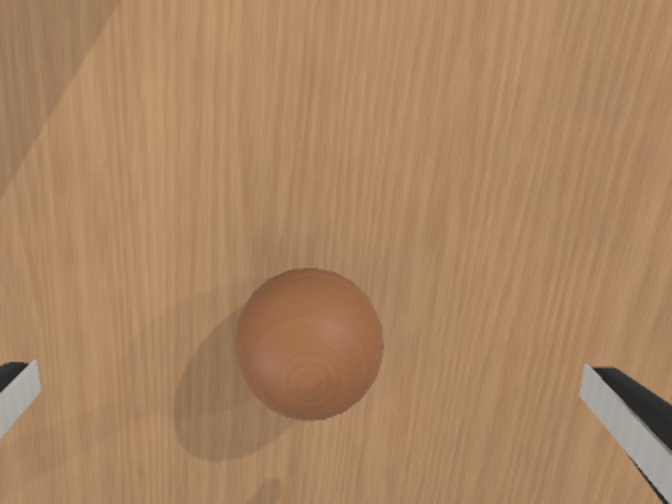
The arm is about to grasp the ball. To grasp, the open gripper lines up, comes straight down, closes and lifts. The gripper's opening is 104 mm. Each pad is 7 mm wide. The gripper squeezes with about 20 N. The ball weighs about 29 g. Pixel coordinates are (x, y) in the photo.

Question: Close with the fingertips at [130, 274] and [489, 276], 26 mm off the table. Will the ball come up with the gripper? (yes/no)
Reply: no
